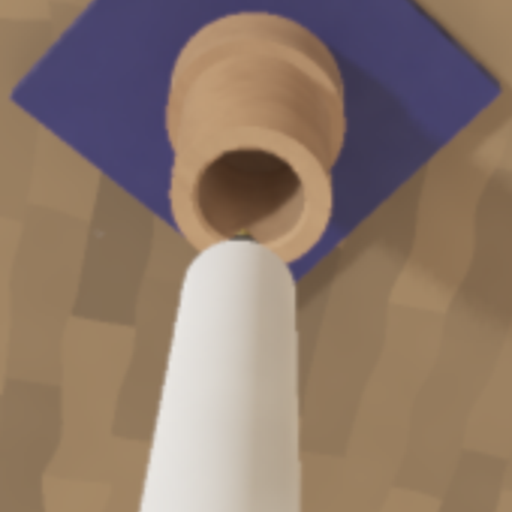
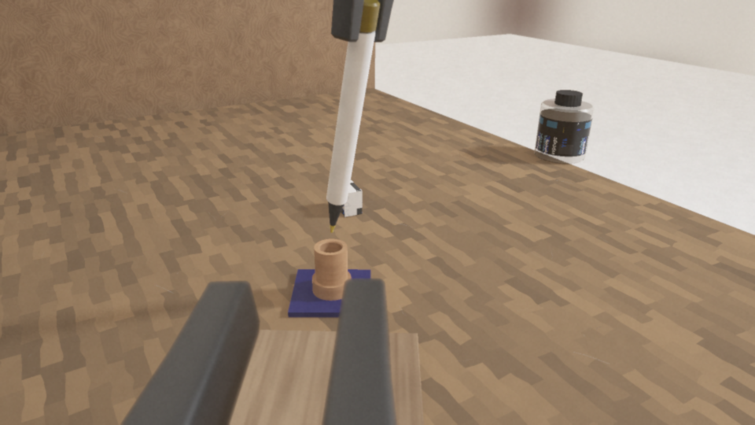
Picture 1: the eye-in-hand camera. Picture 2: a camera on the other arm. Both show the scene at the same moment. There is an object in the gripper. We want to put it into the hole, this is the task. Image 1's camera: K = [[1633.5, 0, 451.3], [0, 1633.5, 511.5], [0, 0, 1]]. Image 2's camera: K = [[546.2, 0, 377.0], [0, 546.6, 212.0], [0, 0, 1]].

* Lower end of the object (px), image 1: [244, 234]
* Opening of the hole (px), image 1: [251, 200]
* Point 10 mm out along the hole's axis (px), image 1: [248, 239]
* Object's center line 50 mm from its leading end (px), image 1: [233, 371]
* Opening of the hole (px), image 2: [330, 246]
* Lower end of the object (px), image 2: [331, 232]
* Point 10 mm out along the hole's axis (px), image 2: [330, 232]
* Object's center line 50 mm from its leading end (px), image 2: [342, 162]
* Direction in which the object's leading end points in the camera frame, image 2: [-0.17, 0.79, 0.59]
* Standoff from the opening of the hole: 10 mm
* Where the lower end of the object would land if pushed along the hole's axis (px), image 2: [331, 246]
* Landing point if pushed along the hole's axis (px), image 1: [247, 195]
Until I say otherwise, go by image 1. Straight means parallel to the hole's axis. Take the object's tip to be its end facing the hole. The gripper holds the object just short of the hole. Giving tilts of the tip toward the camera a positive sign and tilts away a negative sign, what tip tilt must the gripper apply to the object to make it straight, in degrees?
+15°
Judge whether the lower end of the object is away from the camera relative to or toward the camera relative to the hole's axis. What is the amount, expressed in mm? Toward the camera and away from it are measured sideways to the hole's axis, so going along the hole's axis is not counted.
Toward, 1 mm
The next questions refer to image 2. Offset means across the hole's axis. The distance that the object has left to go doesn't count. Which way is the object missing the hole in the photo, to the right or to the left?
It's missing it to the right.
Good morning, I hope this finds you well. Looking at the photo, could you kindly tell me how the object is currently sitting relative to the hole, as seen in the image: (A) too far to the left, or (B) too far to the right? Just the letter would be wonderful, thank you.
B
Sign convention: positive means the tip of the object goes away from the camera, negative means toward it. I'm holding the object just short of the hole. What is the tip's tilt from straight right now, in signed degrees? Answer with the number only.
12
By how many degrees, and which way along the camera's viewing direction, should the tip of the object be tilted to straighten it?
12° toward the camera
